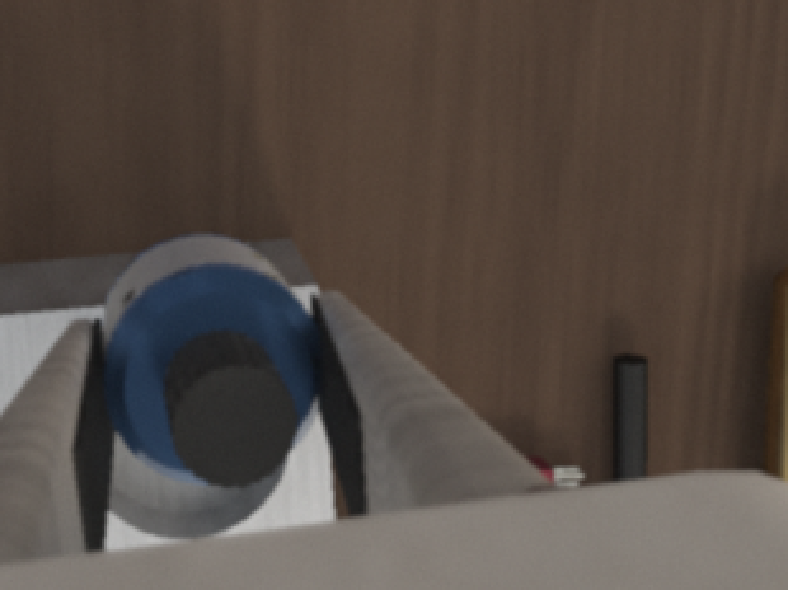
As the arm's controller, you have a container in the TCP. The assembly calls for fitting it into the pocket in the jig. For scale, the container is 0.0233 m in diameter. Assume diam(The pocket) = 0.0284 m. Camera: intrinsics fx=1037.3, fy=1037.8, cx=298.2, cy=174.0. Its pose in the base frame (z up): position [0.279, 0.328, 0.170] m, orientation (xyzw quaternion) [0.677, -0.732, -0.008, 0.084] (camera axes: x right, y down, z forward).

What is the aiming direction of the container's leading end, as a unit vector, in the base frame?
[0.01, 0.08, -1.00]

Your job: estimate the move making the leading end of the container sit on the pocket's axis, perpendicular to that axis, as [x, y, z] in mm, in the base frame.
[-18.7, 2.8, 0.0]

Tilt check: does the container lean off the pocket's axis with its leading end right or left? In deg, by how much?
4.7 degrees left

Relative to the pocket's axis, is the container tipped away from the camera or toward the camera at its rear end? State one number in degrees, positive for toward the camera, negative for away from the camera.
-0.4

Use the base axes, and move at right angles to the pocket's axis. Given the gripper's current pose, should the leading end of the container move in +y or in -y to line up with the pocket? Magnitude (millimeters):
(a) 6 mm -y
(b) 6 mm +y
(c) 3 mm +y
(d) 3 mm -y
c

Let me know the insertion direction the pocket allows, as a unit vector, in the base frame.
[0.00, 0.00, -1.00]

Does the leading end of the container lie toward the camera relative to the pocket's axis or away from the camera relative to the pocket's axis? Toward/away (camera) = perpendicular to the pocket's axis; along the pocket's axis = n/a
Toward

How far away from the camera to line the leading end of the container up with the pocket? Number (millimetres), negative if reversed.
19

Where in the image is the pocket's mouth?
[187, 440]

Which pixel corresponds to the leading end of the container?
[197, 322]

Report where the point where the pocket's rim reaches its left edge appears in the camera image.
[80, 446]

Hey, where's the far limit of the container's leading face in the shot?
[199, 397]

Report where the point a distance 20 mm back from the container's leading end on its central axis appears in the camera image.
[216, 373]

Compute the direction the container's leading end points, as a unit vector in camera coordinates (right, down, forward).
[-0.19, -0.13, 0.97]

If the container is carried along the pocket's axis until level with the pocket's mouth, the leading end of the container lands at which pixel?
[196, 303]

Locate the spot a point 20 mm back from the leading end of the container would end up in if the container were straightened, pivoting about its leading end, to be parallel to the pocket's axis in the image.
[200, 373]
